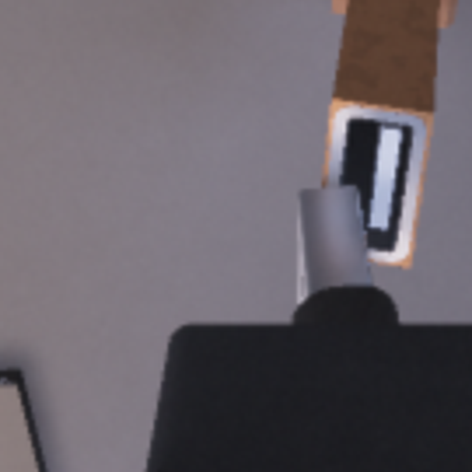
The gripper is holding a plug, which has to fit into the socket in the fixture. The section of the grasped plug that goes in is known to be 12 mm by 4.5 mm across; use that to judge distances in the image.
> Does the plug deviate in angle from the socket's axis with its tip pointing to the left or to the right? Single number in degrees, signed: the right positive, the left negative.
-11.3
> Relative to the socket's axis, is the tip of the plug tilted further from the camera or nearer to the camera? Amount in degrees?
6.0 degrees further
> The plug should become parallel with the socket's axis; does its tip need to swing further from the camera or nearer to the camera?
nearer
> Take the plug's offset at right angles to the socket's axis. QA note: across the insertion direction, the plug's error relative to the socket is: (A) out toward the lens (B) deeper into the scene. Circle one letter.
B
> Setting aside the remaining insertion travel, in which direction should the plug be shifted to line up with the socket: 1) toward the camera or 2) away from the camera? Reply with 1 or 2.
1
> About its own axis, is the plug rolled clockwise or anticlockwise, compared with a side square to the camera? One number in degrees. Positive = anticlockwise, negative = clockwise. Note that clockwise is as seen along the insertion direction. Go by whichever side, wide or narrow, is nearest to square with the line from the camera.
-5.3
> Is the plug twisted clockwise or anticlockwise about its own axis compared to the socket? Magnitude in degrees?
5.8 degrees anticlockwise
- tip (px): (327, 251)
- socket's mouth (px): (372, 185)
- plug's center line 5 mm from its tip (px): (334, 303)
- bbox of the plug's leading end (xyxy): [296, 182, 357, 318]
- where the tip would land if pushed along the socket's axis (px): (329, 240)
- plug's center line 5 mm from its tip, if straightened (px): (319, 307)
